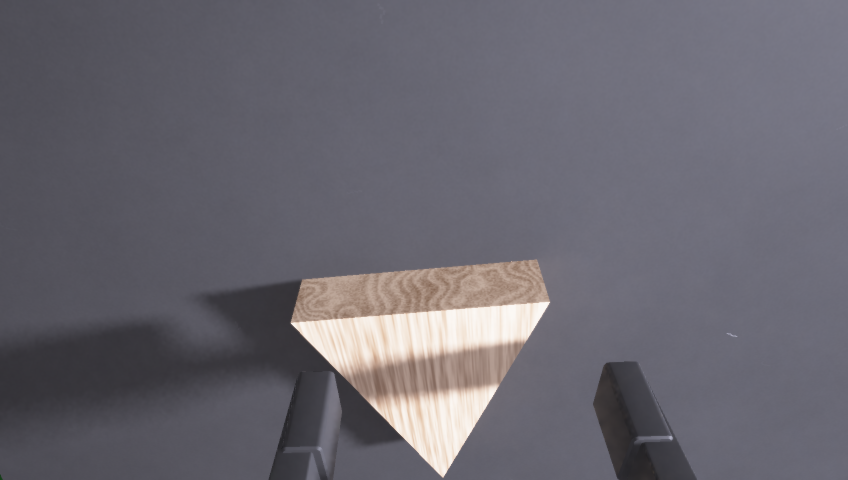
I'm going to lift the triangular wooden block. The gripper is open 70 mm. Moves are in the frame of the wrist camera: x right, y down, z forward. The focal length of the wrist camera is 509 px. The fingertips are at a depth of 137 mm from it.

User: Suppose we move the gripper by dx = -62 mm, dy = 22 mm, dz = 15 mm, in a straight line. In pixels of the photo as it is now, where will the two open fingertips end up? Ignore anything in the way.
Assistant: [139, 450] and [371, 443]

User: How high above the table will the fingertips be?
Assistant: 29 mm

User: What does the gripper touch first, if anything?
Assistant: Nothing

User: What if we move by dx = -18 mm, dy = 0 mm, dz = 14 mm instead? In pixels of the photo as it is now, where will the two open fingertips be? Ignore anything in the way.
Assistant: [287, 378] and [522, 370]
